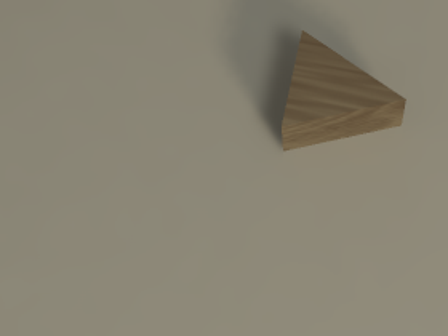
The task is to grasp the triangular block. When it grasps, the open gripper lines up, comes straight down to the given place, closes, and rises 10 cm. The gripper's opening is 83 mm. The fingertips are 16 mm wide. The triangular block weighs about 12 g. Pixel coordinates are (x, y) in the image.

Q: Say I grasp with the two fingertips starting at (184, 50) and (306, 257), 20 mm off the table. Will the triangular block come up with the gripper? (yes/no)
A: no
